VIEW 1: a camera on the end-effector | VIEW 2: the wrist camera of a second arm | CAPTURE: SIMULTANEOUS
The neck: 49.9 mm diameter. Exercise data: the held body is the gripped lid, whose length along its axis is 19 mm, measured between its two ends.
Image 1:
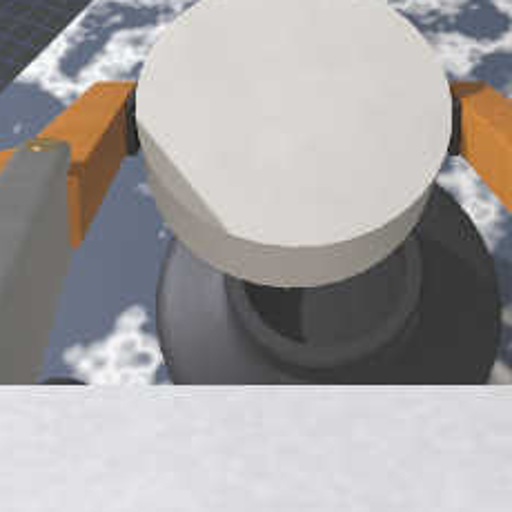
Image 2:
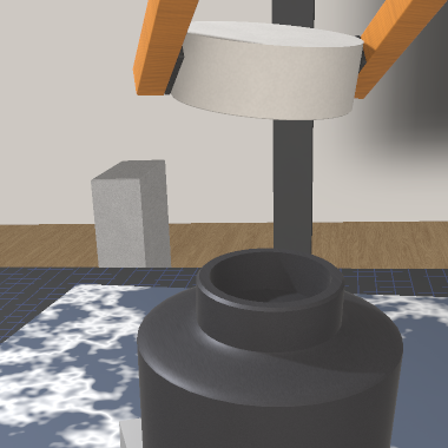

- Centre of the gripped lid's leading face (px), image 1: (289, 150)
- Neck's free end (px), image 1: (322, 263)
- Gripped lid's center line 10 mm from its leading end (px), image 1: (291, 124)
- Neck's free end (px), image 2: (270, 275)
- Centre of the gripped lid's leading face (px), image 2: (260, 100)
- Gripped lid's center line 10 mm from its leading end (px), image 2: (264, 65)
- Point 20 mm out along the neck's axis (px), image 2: (272, 219)
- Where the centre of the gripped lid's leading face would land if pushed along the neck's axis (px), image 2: (255, 277)
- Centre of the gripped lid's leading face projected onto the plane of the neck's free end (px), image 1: (302, 263)
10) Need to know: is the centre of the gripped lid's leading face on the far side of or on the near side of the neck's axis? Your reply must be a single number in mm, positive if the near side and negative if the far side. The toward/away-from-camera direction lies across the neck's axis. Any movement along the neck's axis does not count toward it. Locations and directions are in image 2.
2
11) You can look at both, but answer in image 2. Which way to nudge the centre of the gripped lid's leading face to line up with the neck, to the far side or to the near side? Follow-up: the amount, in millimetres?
2 mm to the far side
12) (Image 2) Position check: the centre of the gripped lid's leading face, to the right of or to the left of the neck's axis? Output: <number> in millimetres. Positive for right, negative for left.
-5
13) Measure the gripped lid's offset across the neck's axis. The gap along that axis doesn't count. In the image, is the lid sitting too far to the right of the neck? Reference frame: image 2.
No
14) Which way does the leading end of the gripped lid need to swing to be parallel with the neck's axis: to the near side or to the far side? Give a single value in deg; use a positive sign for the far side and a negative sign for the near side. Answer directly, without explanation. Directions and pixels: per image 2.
2
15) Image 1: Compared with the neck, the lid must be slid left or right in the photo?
Right
